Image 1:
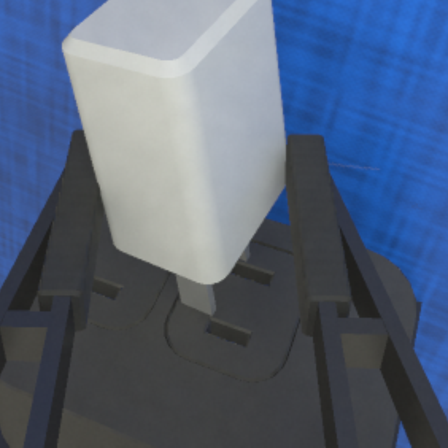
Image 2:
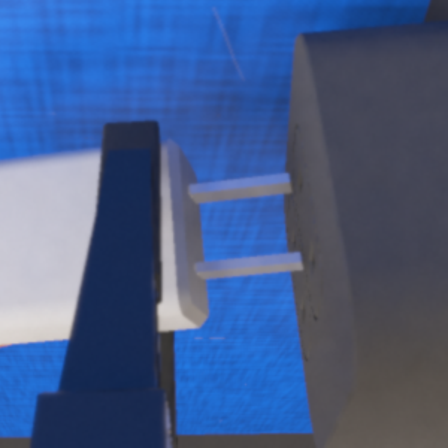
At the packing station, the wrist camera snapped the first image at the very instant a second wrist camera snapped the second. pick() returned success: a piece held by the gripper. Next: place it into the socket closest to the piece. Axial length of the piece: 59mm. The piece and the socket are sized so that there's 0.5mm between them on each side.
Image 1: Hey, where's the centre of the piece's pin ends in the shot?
x=217, y=279
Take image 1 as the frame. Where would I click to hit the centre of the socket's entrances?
x=240, y=301
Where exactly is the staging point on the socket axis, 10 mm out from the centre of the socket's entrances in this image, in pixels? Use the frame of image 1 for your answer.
x=240, y=264
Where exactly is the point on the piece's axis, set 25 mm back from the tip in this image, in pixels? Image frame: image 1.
x=198, y=177
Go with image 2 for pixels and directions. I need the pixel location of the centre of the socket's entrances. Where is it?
x=305, y=220
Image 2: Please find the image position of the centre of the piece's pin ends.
x=298, y=220
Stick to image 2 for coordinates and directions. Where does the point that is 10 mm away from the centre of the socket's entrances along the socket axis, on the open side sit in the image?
x=240, y=224
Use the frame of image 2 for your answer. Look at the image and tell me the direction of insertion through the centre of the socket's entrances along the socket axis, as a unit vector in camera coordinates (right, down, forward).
[0.99, -0.08, -0.08]
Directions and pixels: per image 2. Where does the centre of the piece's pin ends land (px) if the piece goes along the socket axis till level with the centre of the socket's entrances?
x=301, y=220
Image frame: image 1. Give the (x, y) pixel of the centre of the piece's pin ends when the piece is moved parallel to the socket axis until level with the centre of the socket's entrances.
x=217, y=282
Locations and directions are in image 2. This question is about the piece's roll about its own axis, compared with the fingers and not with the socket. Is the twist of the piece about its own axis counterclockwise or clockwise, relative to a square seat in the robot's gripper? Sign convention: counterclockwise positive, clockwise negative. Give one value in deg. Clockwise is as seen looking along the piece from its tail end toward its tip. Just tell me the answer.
-30
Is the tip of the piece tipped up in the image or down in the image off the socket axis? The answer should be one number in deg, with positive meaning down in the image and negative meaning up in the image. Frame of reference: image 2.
-3
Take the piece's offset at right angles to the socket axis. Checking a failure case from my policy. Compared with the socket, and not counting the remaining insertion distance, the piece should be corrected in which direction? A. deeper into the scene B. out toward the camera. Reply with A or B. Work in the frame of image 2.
B
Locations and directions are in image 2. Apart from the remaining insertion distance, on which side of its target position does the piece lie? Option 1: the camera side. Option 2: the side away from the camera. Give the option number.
2
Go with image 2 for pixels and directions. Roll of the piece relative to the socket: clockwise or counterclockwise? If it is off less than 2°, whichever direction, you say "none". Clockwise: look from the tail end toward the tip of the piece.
Clockwise
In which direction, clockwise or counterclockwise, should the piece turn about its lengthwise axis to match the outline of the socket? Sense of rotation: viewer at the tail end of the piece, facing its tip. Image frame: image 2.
Counterclockwise
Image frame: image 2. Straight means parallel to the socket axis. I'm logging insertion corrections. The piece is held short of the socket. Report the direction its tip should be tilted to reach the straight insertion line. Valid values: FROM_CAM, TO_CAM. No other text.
FROM_CAM
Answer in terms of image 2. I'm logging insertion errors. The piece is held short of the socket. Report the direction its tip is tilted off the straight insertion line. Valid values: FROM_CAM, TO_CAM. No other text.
TO_CAM
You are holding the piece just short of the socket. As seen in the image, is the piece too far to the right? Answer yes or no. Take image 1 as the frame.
No
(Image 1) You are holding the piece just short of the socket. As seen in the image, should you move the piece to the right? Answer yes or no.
Yes
